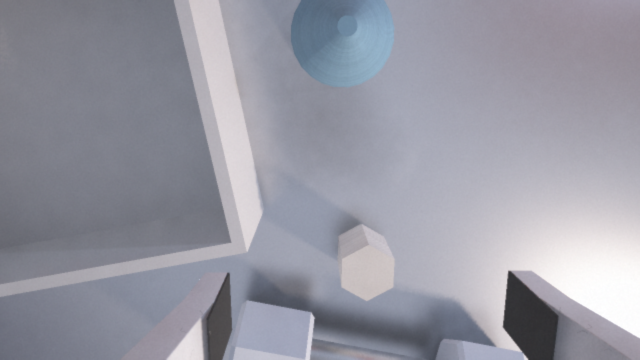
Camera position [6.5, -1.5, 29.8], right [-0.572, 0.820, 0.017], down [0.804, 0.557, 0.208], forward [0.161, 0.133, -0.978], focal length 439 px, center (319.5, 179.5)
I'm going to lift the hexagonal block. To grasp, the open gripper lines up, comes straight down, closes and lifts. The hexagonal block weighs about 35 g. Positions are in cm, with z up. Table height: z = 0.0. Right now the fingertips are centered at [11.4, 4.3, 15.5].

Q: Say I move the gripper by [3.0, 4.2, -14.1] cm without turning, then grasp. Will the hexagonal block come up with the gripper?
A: Yes.
